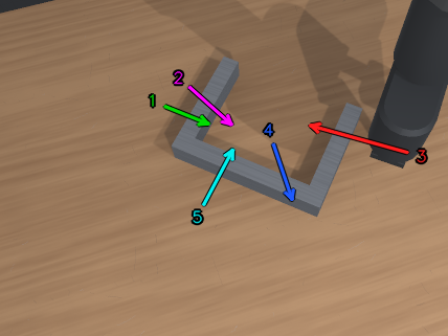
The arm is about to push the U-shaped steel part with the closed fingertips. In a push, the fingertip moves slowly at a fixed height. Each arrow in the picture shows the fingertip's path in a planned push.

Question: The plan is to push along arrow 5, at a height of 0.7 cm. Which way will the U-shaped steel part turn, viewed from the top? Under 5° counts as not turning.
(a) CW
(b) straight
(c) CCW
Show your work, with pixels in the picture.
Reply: The push goes from (203, 204) to (232, 150).
In the picture, it goes mostly up.
The center of mass is at (261, 146).
The push's line passes left of the center of mass.
Pushing up, left of the center of mass, turns it clockwise.
Answer: a
